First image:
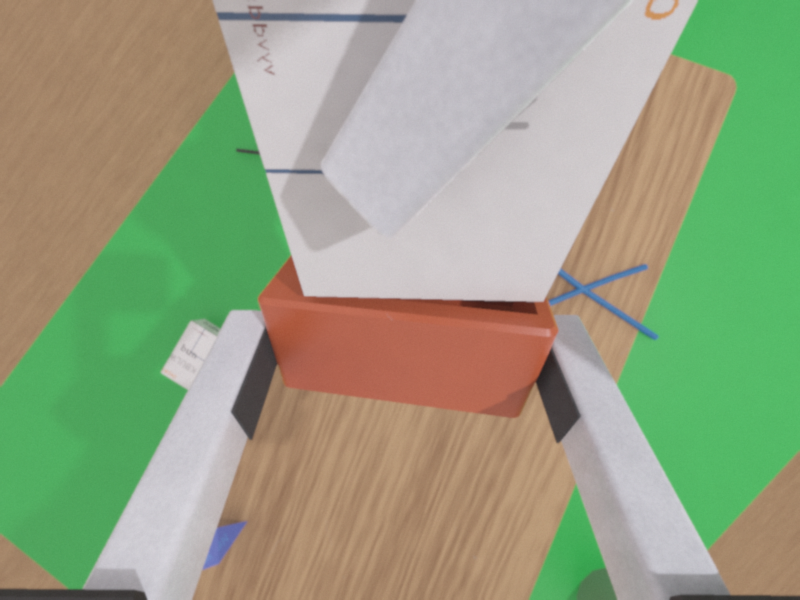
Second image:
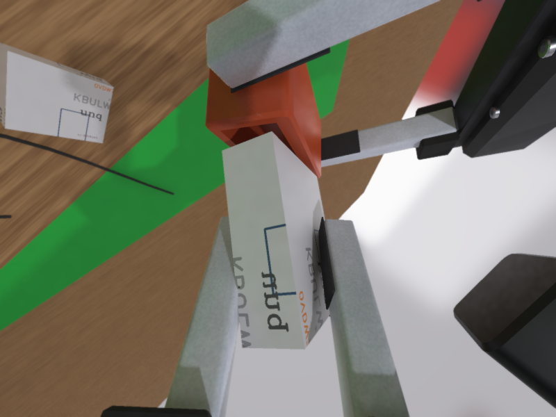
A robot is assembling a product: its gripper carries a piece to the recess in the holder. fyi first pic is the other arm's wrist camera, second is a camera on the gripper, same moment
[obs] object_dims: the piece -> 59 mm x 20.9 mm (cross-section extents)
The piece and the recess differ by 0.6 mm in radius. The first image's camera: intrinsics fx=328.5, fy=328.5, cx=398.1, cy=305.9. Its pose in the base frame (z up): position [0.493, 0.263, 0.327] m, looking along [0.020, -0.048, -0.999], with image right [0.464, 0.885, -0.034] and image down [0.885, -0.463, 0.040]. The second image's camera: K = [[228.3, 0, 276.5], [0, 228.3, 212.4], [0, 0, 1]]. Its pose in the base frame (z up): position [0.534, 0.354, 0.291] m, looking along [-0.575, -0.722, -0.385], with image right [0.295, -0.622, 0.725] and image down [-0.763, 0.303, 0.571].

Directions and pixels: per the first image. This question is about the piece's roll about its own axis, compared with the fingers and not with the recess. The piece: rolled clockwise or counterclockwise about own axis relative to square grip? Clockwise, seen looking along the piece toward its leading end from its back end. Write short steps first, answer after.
Across its leading end, its midline runs from (312,267) to (532,272)
Square in the fingers, that would run from (329,239) to (534,306)
So it's rolled about 24° counterclockwise
So: counterclockwise

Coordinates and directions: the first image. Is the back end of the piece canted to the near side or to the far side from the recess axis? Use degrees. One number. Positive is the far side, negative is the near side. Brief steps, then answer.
Leading end at (422,269)
10 mm back along its center line: (424,239)
If it were straight, that would be at (425,235)
The difference has a component of 3.4 px to the near side
At about 1.86 px/mm, that's 3.4 / 1.86 = 1.8 mm
Its back end leans asin(1.8 / 10) = 10° that way, so its leading end points to the far side
So: -10

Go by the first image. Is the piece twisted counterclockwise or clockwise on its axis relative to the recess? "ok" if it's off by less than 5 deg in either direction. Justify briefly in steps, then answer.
Across its leading end, its midline runs from (312,267) to (532,272)
Matched to the recess, that would run from (315,258) to (535,281)
So it's rolled about 7° counterclockwise
So: counterclockwise

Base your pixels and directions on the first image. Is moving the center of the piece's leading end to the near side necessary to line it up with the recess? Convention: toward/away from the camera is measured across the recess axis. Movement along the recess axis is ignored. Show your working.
The first image: leading end at (422,269), recess at (421,278)
The second image: leading end at (279,166), recess at (274,157)
Let g be the gap along the axis, d the offset away from the first image's camera, and s the offset to the right in the first image
s ≈ 0.0 mm
In the first image it looks 2.3 mm out along the axis: 0.83 g + 0.55 d = 2.3
In the second image it looks 2.6 mm across the axis (right is positive): -0.93 d - 0.37 s = 2.6
Solving: g = 4.6 mm, d = -2.8 mm
So: no
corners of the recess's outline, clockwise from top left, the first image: (330,249), (524,268), (538,314), (305,289)
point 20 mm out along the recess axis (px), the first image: (427,210)
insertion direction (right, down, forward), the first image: [-0.03, 0.78, 0.63]
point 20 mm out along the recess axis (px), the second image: (272,198)
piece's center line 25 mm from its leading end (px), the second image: (287,218)
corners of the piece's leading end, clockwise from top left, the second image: (221,150), (271,131), (316,176), (283,186)
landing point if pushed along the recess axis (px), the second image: (279,157)
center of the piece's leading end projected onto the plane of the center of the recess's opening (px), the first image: (421,284)

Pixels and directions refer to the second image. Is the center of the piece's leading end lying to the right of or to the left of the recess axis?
right

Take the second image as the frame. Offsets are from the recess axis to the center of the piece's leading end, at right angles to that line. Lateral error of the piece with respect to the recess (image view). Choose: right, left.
Right

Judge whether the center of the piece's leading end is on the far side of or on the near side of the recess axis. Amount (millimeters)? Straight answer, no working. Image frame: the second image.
1.0 mm to the near side
